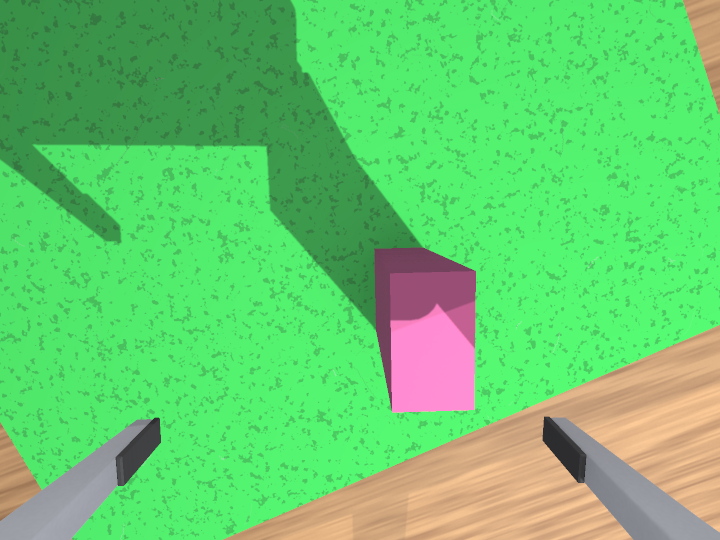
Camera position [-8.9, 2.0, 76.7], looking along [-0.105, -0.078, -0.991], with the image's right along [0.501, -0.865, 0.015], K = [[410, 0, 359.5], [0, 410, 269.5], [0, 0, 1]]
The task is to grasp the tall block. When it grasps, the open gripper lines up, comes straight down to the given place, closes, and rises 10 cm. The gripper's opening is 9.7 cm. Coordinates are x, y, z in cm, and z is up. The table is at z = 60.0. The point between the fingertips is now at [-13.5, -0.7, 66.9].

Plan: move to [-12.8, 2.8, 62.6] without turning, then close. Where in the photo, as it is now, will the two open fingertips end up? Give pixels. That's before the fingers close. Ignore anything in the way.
[134, 301] and [413, 302]

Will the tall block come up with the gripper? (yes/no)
no

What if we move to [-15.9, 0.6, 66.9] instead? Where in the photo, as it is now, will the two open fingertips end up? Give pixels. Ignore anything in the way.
[71, 482] and [449, 480]

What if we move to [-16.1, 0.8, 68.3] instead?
[17, 523] and [452, 520]

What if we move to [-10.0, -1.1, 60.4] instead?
[284, 279] and [525, 279]

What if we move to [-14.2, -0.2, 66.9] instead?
[130, 443] and [511, 441]
